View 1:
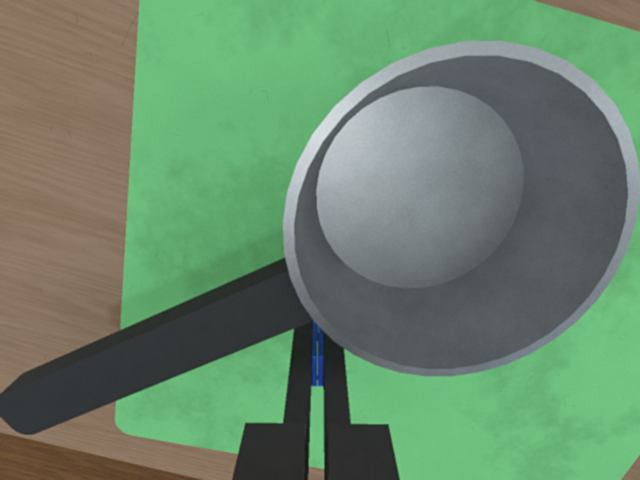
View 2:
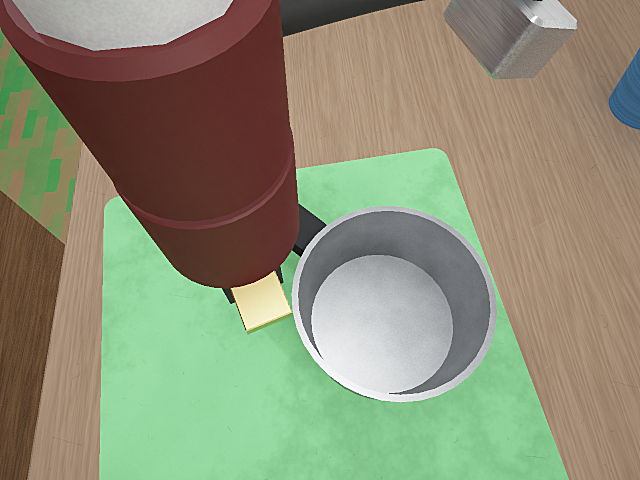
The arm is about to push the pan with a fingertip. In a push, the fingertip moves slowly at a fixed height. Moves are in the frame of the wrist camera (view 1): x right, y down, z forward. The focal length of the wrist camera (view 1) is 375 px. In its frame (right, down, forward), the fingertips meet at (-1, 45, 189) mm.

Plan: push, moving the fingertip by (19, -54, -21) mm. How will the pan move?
It slides, and turns clockwise by about 10° (seen from above).

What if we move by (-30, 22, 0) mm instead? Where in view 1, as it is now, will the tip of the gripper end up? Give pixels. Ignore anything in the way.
(258, 373)

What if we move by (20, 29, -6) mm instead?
(358, 393)

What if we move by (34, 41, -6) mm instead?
(386, 416)

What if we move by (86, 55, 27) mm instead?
(467, 413)
